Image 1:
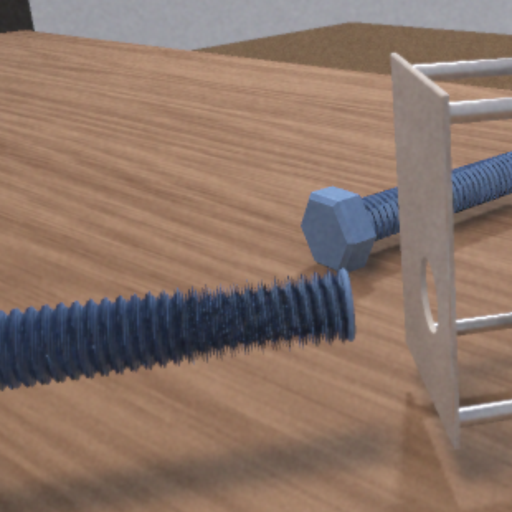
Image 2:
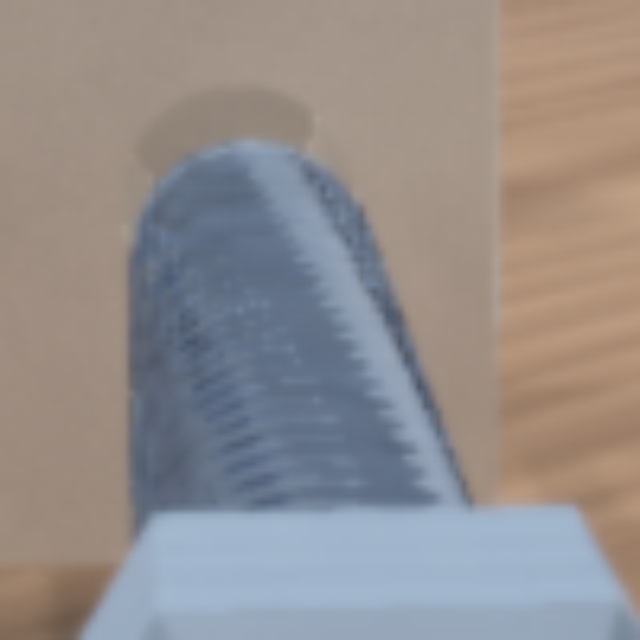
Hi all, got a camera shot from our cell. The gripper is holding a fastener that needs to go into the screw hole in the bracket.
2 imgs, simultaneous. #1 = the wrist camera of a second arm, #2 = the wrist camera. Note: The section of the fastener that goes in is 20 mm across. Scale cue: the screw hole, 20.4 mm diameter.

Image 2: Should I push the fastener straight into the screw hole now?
Yes. It's lined up and straight, so slide it straight in.
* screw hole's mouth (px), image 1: (428, 294)
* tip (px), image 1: (349, 304)
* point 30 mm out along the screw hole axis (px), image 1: (315, 309)
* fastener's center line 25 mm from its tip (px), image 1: (252, 317)
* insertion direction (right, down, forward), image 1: [0.97, -0.11, 0.22]
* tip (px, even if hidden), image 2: (249, 257)
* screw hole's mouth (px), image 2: (237, 199)
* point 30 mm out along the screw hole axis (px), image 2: (255, 288)
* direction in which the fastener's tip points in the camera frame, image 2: [-0.04, -0.15, 0.99]
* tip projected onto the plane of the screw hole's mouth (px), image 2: (237, 197)
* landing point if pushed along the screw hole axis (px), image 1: (428, 294)
